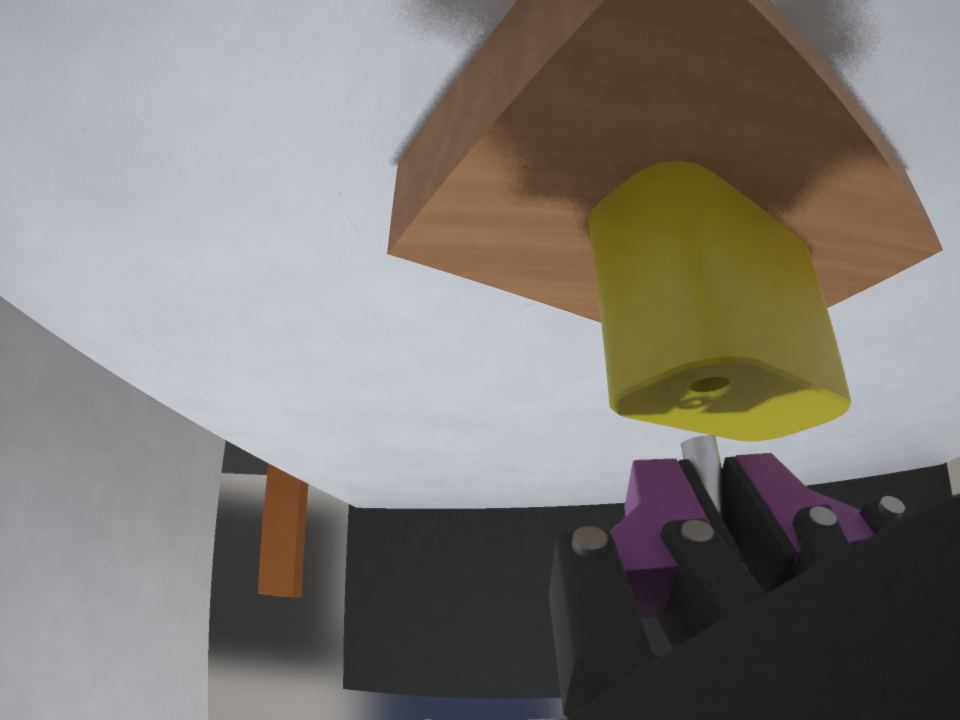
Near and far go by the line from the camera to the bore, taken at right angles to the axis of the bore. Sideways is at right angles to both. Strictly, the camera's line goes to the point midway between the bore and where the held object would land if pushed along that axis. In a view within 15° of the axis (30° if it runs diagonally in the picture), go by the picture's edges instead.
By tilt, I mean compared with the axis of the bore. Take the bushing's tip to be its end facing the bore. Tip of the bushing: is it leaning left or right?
Left.
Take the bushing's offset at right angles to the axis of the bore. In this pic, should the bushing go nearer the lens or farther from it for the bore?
Nearer
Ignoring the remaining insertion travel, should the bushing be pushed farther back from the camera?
No.
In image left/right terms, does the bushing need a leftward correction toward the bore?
No
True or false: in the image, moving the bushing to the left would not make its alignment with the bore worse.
False
